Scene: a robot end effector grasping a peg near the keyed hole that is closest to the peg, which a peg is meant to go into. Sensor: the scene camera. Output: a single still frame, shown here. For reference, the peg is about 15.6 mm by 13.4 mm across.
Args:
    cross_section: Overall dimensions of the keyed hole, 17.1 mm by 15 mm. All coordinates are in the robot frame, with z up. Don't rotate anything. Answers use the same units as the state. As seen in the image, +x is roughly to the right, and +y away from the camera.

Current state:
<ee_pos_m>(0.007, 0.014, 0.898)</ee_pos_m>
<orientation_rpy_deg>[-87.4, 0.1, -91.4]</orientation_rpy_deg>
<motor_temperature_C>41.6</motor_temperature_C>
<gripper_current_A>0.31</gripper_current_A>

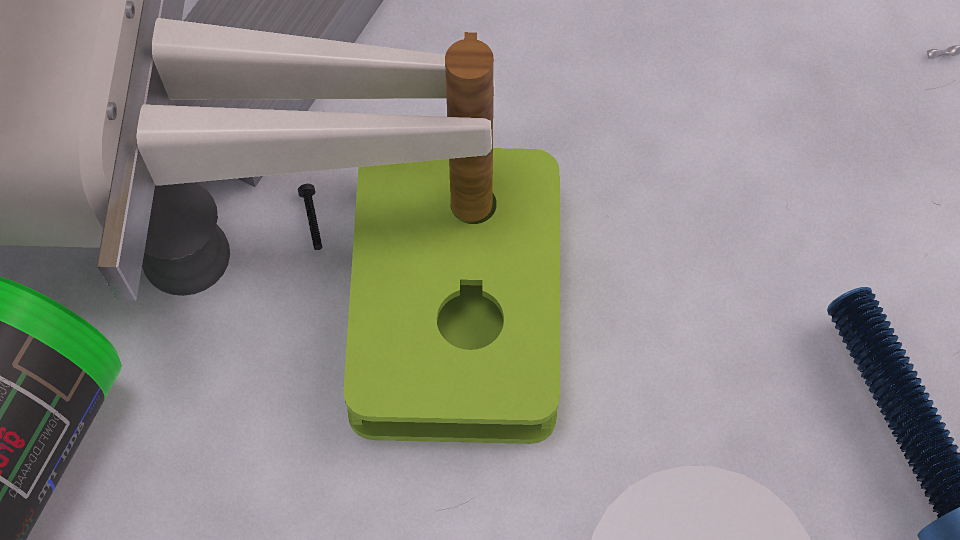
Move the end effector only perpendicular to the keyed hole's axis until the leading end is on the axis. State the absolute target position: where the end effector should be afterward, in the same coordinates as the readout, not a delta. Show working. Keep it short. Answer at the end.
Now at (0.007, 0.014, 0.898)
Move by (0.001, 0.001, 0.000)
x: 0.007 + 0.001 = 0.008
y: 0.014 + 0.001 = 0.015
z: 0.898 + 0.000 = 0.898
So: (0.008, 0.015, 0.898)

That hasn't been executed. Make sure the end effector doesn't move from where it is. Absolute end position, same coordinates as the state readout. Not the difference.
(0.007, 0.014, 0.898)

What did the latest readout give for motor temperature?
41.6 C
